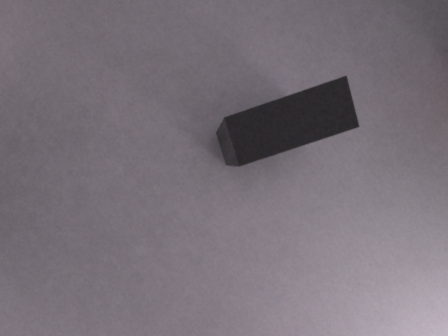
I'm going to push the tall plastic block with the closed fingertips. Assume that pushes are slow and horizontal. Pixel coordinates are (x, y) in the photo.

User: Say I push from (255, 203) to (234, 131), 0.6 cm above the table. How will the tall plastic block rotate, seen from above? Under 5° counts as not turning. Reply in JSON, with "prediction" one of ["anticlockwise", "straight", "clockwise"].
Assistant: {"prediction": "clockwise"}
